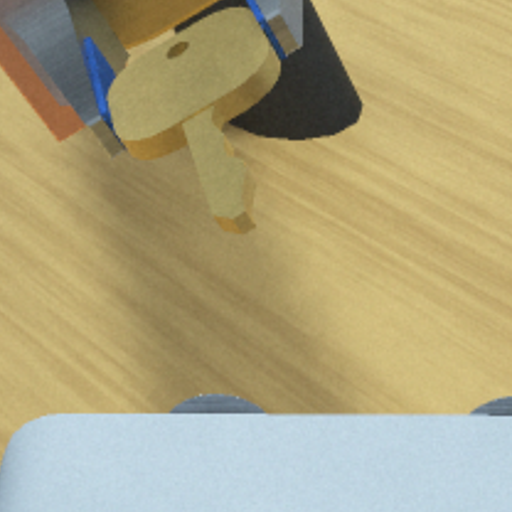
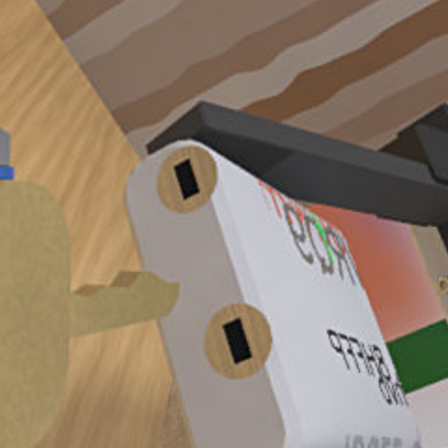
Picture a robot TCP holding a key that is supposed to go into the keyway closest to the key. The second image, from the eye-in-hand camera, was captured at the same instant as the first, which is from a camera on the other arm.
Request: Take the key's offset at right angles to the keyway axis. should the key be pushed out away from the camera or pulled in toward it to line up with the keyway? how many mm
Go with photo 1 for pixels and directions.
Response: pushed out away from the camera, 6 mm
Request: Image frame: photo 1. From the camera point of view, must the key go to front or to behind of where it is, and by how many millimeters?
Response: To behind, 6 mm
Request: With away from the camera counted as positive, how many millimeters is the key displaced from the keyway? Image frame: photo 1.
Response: -6 mm
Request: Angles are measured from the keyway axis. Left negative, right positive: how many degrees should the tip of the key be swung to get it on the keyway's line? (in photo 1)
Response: -14°
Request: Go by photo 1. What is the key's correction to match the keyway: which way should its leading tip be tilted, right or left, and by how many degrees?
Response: Left, 14 degrees
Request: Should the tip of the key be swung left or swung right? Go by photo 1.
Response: It should be swung left.
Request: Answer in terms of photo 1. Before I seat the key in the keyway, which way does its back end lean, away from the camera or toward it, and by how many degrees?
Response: Away from the camera, by 2 degrees.
